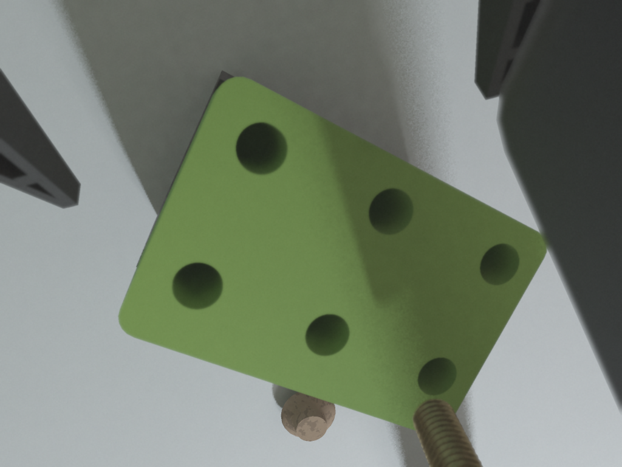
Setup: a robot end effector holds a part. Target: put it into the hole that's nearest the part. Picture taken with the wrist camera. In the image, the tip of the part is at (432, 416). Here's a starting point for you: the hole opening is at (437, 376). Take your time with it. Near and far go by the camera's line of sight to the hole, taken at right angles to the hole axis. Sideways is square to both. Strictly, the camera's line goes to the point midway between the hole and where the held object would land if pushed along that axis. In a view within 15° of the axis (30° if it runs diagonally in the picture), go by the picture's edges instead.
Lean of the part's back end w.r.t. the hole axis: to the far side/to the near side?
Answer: Near side

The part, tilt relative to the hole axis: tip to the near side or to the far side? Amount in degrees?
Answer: Far side, 6 degrees

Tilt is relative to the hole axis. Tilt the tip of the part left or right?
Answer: Left

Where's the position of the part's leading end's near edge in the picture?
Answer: (421, 401)

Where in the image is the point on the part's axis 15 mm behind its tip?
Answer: (449, 453)

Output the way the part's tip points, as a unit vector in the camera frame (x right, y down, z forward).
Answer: [-0.03, -0.25, 0.97]

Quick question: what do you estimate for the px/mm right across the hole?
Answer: 3.2

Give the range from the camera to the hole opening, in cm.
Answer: 16.3 cm

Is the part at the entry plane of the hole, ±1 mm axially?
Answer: No

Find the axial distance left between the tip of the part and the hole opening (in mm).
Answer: 15.8 mm

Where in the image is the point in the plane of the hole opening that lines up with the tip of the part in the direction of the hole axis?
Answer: (410, 385)

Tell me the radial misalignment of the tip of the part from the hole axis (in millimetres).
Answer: 9.2 mm
